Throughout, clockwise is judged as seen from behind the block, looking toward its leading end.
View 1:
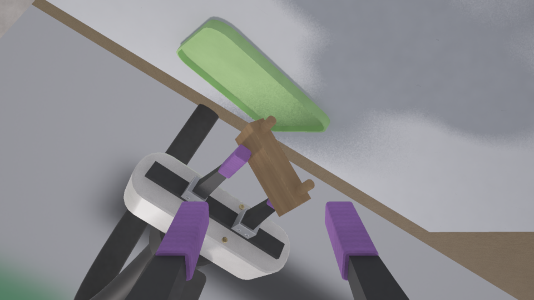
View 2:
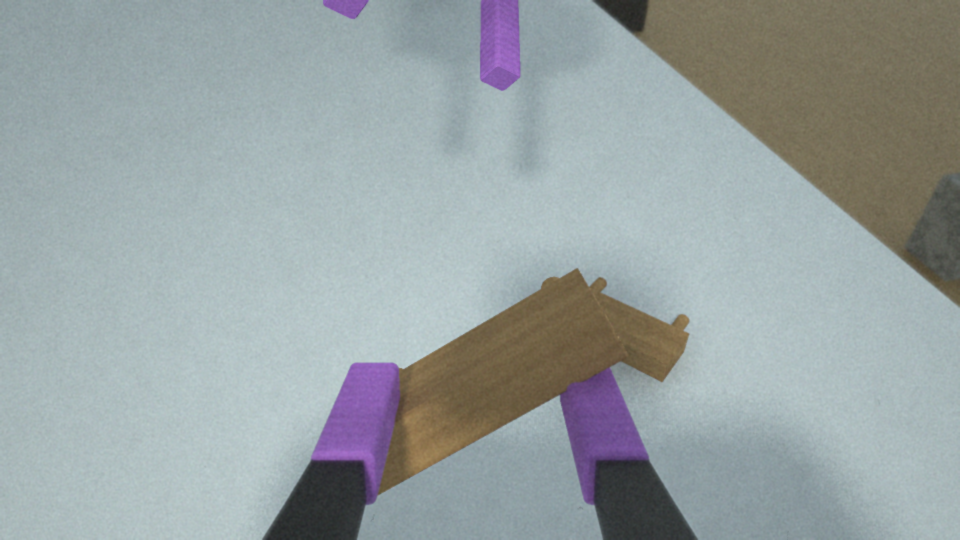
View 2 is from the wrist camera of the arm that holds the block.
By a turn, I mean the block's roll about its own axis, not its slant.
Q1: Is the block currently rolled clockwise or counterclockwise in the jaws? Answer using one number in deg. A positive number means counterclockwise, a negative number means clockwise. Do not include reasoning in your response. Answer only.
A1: +32
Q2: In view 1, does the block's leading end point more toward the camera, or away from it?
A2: Toward
